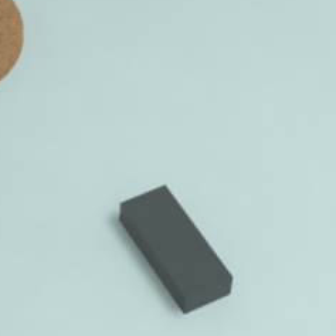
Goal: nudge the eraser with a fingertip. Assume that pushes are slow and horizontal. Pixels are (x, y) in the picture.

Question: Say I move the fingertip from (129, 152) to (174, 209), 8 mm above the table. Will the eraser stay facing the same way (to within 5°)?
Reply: No.
